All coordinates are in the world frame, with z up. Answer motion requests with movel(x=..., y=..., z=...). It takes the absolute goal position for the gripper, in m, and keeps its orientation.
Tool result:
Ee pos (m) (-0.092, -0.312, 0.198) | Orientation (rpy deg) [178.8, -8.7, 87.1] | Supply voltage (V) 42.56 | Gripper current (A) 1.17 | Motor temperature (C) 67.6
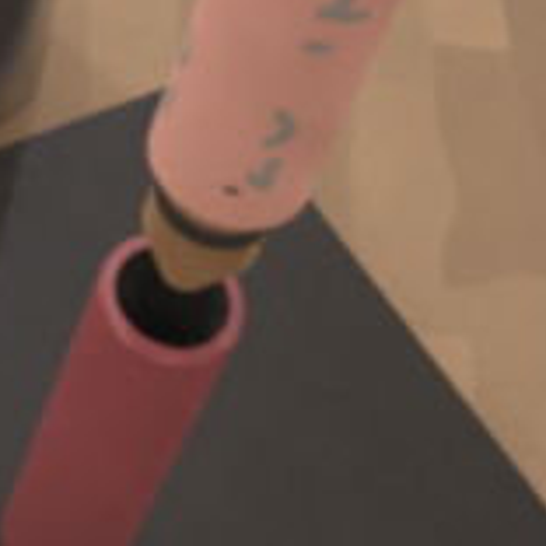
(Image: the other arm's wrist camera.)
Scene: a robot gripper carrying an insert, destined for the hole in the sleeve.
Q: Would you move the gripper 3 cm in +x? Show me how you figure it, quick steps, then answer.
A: Now at (-0.092, -0.312, 0.198)
Move by (0.030, 0.000, 0.000)
x: -0.092 + 0.030 = -0.062
y: -0.312 + 0.000 = -0.312
z: 0.198 + 0.000 = 0.198
Final answer: movel(x=-0.062, y=-0.312, z=0.198)
